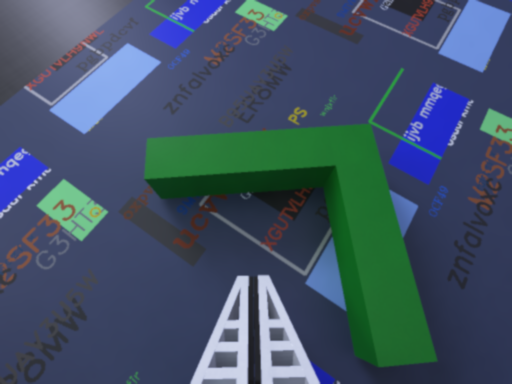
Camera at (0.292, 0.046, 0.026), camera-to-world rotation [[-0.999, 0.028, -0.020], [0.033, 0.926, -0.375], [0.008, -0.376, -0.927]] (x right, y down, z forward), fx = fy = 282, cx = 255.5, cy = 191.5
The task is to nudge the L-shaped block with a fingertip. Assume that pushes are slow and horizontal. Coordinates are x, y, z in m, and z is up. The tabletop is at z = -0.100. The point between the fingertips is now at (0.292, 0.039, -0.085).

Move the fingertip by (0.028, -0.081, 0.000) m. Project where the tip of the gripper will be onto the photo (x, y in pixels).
(190, 110)

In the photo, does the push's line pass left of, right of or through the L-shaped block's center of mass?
Left of it

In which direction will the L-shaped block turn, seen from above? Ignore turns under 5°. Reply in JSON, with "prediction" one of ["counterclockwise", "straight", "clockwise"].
{"prediction": "clockwise"}

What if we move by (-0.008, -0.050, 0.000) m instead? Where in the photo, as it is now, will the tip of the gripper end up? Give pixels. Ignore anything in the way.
(268, 166)
